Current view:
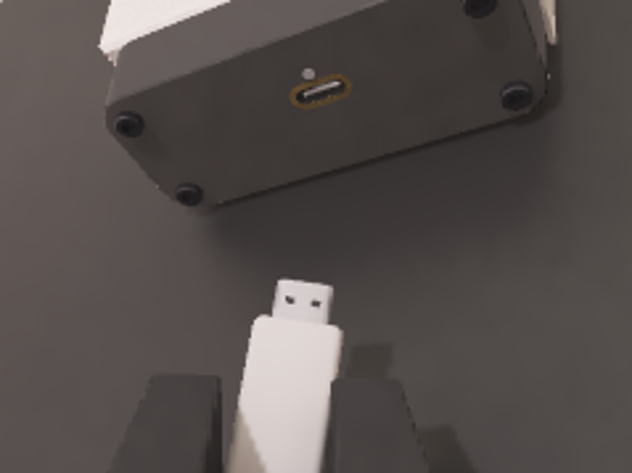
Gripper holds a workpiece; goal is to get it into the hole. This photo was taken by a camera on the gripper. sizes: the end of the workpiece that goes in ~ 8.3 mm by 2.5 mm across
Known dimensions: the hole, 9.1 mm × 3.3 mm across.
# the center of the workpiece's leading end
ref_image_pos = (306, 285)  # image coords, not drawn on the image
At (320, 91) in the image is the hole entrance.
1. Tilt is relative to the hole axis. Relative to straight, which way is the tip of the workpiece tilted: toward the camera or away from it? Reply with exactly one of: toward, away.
toward
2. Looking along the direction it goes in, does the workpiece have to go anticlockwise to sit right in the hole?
Yes
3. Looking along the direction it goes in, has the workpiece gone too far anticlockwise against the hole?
No
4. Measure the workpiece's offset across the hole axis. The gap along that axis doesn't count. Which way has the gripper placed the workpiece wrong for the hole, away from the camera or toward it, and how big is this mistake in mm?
Toward the camera, 4.5 mm.
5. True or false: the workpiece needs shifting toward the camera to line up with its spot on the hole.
False
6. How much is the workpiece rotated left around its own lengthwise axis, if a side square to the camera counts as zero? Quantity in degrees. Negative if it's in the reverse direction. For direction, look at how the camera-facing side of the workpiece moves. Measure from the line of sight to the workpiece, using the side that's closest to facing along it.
3.4
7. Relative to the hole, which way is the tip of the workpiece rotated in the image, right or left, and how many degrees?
Right, 3.9 degrees
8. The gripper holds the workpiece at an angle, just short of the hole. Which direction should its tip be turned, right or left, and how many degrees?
Left, 3.9 degrees
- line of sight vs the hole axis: 43.1°
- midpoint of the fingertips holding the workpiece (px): (274, 437)
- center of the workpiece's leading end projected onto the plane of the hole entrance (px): (326, 71)
